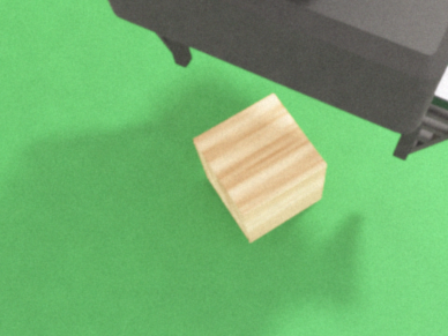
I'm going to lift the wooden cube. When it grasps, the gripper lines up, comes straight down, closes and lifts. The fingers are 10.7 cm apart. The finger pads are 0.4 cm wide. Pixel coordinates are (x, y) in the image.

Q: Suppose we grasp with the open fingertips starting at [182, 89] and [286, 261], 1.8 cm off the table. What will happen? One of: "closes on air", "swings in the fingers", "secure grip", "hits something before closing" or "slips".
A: secure grip
